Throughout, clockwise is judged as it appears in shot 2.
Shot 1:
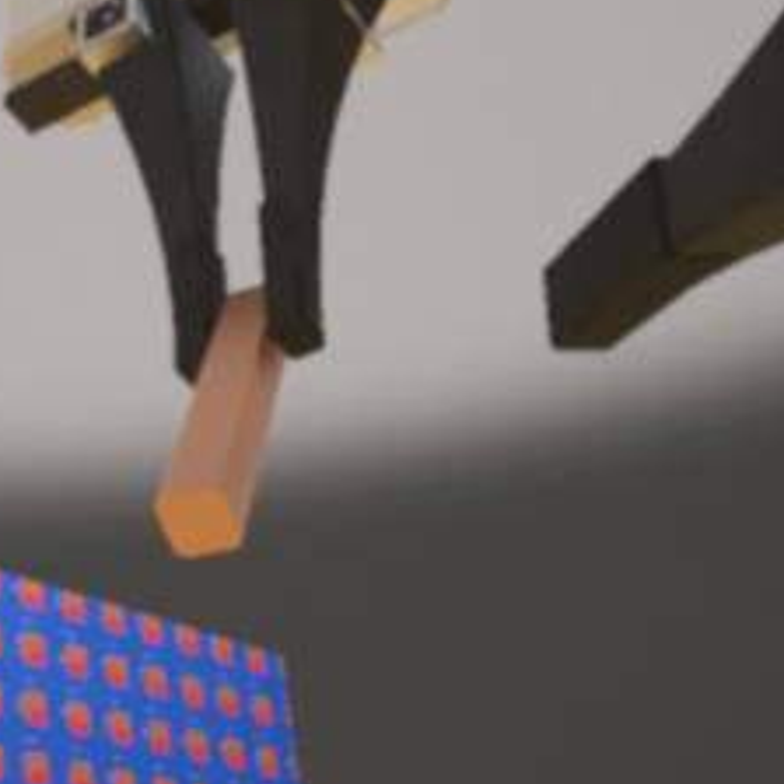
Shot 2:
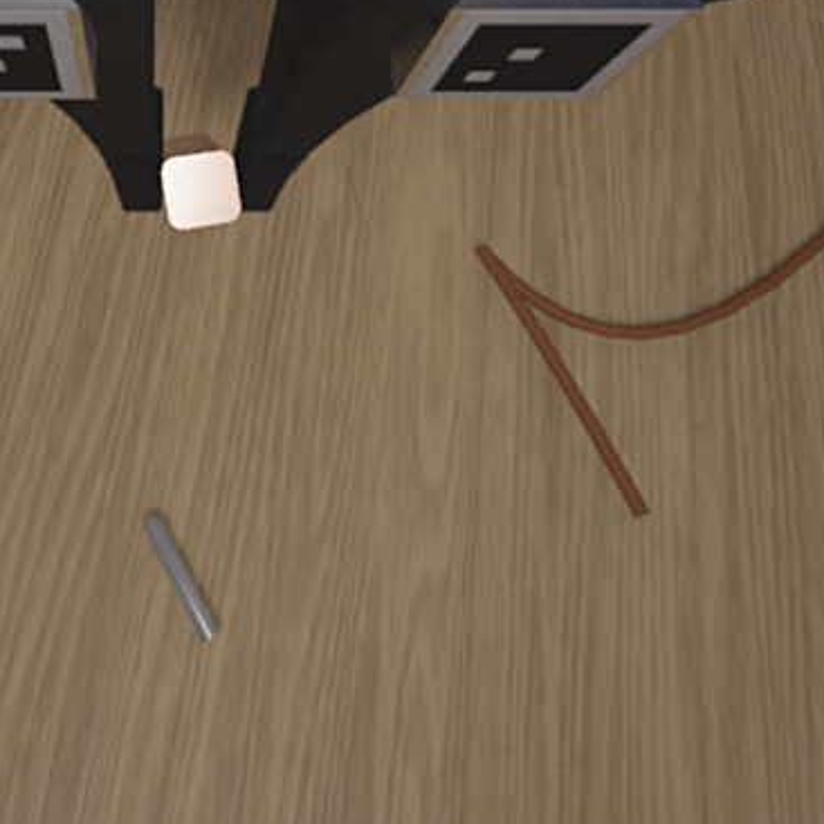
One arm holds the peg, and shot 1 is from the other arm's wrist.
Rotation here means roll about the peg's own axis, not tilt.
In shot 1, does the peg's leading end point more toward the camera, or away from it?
Toward
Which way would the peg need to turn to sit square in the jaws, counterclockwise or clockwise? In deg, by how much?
9° clockwise
